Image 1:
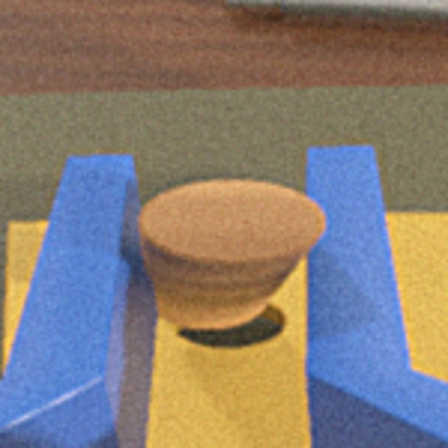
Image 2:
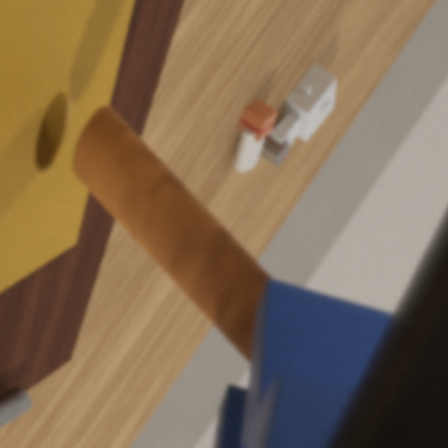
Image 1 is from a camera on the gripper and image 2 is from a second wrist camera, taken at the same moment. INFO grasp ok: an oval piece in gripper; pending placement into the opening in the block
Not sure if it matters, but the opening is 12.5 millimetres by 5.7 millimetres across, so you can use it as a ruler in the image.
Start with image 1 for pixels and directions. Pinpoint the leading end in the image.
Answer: (206, 303)
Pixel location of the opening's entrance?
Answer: (228, 322)
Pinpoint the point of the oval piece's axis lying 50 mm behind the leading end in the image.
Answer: (223, 248)
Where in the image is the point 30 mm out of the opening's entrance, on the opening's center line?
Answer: (208, 229)
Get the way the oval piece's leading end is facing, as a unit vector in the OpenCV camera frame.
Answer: [-0.14, 0.08, 0.99]
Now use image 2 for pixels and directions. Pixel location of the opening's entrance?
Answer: (53, 132)
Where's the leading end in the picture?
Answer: (91, 140)
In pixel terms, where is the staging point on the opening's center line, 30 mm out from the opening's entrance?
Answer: (243, 260)
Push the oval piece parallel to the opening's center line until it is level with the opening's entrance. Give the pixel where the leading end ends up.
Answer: (58, 118)
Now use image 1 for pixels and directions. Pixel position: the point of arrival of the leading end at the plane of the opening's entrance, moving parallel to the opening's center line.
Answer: (210, 317)
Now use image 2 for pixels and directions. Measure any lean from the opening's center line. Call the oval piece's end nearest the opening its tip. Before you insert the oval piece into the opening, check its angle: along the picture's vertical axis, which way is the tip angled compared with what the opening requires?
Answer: Up
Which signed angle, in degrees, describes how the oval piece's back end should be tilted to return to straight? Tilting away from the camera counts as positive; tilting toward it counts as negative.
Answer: +6°
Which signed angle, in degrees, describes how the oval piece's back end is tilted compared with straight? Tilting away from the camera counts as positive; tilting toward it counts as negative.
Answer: -6°
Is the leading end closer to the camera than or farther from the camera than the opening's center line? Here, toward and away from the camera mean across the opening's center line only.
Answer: closer
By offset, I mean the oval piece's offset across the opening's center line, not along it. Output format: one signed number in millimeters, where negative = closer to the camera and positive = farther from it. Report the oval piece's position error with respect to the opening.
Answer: -1
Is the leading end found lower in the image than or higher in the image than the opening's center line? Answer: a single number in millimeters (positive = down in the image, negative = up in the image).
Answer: -2
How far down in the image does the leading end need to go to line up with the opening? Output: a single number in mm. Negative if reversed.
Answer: 2
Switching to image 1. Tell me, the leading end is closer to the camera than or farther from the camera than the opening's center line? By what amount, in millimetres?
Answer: farther, 1 mm
